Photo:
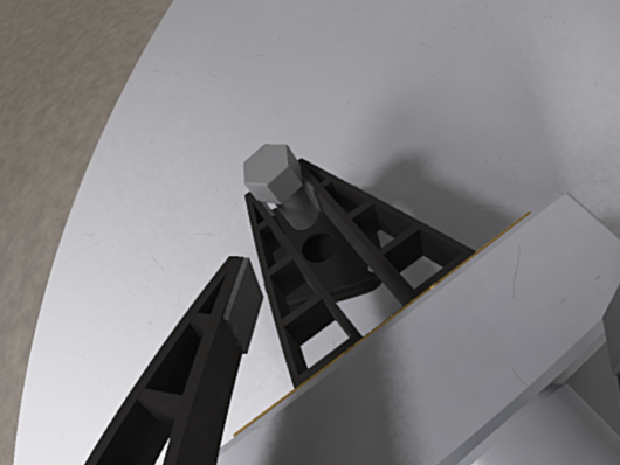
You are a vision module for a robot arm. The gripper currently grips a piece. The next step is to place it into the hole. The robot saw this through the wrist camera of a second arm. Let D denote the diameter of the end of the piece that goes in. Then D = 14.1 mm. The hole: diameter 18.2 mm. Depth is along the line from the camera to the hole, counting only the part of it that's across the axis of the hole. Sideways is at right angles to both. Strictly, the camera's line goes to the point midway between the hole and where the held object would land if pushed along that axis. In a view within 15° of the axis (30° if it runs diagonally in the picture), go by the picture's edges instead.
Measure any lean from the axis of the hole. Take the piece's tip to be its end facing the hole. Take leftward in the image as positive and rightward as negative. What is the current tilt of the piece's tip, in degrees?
-6°
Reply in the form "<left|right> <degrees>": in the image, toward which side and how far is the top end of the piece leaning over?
left 6
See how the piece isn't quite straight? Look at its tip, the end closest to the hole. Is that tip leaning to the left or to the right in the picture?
Right
